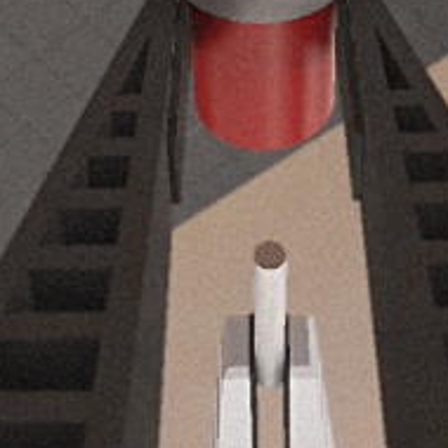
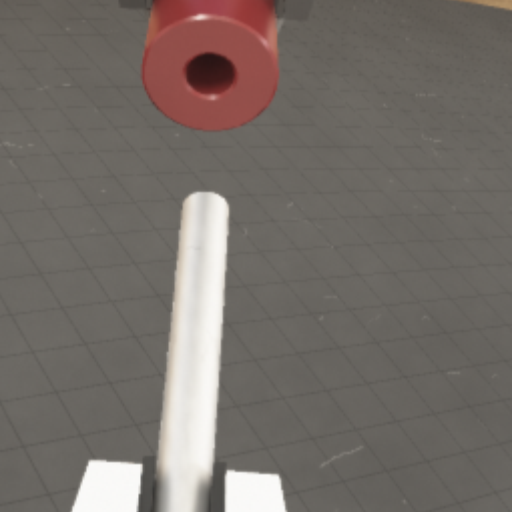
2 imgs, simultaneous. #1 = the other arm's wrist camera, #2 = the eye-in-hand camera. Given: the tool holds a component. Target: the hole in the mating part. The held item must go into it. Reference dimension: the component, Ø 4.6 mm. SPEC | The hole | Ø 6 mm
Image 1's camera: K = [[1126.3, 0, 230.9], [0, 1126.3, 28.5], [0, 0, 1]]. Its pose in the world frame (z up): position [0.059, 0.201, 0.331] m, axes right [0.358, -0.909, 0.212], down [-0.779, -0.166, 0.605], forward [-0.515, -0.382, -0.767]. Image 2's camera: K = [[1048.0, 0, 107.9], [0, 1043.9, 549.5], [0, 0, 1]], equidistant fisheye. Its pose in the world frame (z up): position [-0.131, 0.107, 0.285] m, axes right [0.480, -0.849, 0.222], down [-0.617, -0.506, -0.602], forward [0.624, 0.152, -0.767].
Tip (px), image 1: x=269, y=255
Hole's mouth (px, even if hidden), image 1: x=263, y=99
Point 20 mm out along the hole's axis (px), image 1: x=265, y=202
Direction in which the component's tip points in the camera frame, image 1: [-0.03, -0.65, -0.76]
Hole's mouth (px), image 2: x=209, y=76
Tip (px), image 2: x=205, y=208
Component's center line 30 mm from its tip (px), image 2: x=185, y=456
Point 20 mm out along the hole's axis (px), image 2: x=204, y=163
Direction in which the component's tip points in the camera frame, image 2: [0.11, -0.87, 0.48]
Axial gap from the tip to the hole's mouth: 30.0 mm
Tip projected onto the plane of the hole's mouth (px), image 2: x=214, y=67
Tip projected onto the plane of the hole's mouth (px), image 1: x=267, y=106
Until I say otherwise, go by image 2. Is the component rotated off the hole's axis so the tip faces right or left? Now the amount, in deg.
Right, 0.4 degrees
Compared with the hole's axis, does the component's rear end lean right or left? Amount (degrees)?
Left, 0.4 degrees
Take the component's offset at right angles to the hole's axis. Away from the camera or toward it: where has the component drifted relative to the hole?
Toward it
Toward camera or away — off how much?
1.2 mm toward the camera.
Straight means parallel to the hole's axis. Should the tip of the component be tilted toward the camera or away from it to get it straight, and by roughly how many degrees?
Away from the camera, 6.4°
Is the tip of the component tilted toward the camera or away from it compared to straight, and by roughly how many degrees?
Toward the camera, 6.4°
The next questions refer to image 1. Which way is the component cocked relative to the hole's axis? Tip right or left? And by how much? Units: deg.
Right, 0.4 degrees
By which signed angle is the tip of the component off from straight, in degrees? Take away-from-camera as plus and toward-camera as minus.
-6.4°
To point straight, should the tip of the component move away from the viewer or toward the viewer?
away
